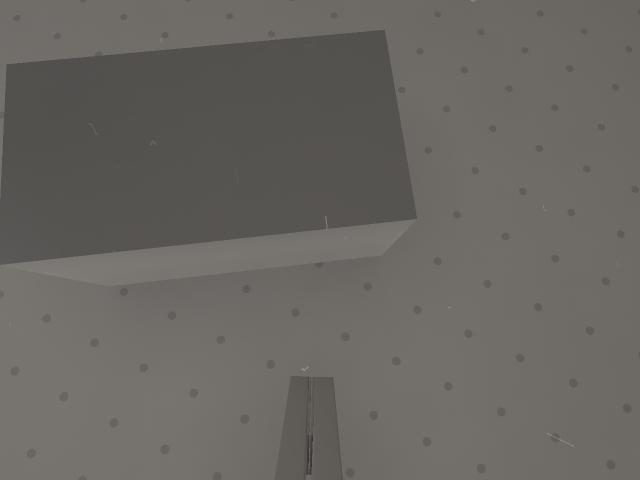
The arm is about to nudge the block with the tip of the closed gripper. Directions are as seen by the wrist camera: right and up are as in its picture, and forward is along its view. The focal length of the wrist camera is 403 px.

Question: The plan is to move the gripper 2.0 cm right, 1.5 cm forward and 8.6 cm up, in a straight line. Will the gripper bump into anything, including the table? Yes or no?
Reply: Yes

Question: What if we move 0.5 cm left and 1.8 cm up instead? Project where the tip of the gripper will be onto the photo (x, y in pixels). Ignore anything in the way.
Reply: (294, 336)

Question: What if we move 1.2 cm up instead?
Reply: (311, 357)
